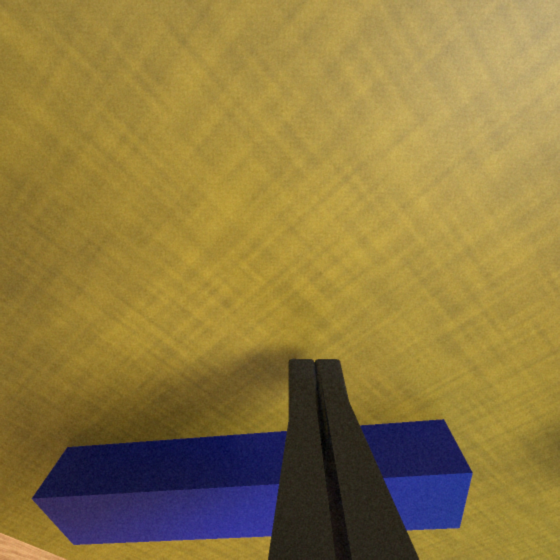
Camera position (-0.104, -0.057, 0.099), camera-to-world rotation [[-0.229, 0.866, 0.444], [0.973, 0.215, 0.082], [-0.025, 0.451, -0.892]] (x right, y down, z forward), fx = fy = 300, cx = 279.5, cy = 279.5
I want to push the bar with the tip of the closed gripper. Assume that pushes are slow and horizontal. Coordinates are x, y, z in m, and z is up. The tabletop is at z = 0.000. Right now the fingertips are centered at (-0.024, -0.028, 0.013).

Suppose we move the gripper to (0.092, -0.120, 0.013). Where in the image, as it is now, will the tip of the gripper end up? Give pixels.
(84, 502)

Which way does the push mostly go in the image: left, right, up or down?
left

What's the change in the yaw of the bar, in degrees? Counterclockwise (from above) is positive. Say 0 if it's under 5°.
15

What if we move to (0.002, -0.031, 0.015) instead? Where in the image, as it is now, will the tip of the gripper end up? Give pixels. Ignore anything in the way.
(288, 423)
